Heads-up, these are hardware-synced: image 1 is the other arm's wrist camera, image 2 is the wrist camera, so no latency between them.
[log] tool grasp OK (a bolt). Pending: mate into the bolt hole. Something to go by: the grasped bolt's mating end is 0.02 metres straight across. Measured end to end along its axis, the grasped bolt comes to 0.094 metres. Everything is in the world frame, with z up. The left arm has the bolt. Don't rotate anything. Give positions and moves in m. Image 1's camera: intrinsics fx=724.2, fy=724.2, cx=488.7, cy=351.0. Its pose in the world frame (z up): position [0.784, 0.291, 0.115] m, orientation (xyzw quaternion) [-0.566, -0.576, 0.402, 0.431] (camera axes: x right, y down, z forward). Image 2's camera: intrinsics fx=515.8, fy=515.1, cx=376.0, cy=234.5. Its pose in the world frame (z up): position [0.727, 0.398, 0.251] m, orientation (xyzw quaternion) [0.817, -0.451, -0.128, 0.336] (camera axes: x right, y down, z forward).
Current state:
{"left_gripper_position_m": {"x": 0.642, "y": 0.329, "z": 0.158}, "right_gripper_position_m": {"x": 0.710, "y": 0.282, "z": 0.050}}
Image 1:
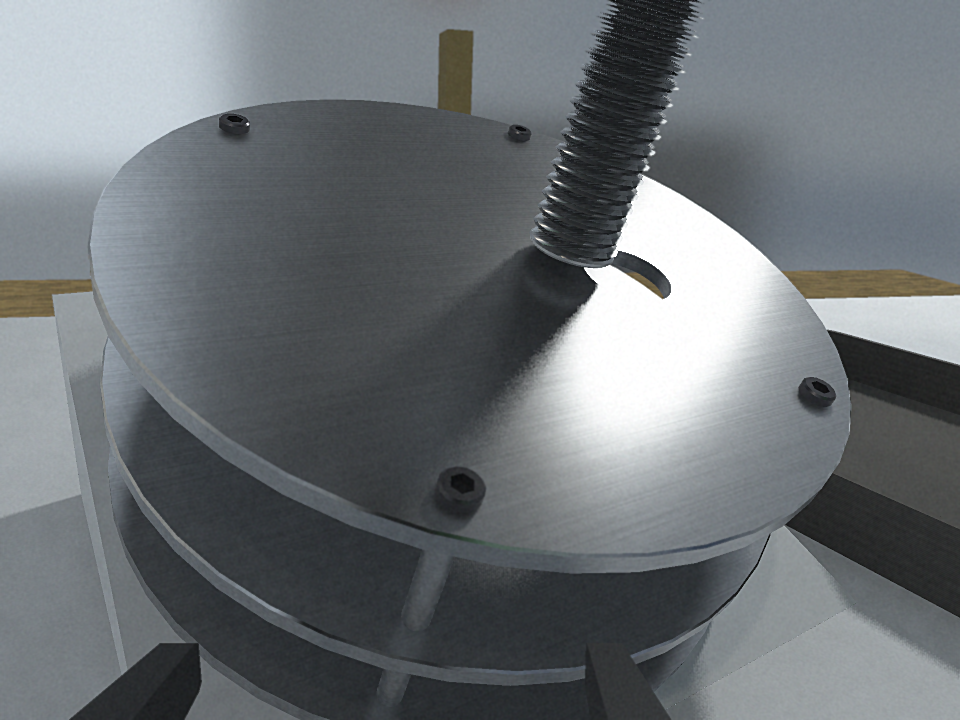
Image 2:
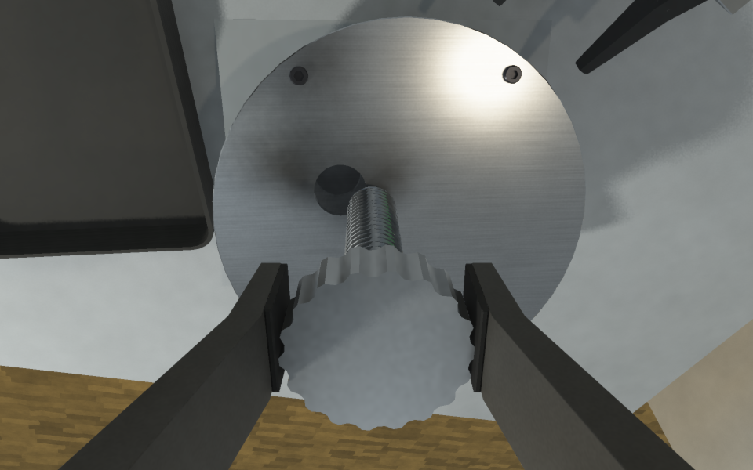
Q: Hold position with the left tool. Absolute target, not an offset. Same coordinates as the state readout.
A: {"x": 0.642, "y": 0.329, "z": 0.158}
